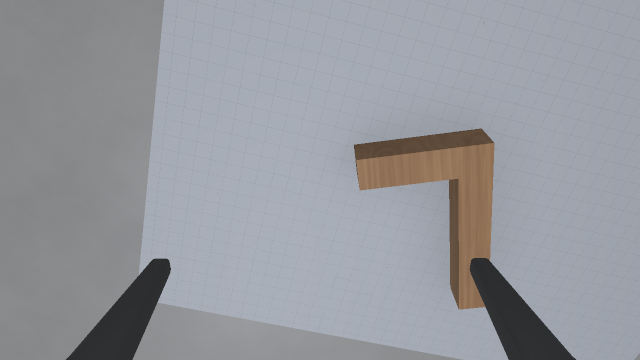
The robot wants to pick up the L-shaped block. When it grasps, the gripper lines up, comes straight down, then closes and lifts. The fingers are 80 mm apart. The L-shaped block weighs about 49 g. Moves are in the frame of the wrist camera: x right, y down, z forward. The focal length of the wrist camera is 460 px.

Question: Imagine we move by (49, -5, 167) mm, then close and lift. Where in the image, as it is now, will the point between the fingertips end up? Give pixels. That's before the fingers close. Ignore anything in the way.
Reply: (397, 208)

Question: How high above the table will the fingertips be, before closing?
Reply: 12 mm

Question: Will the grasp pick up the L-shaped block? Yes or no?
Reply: No
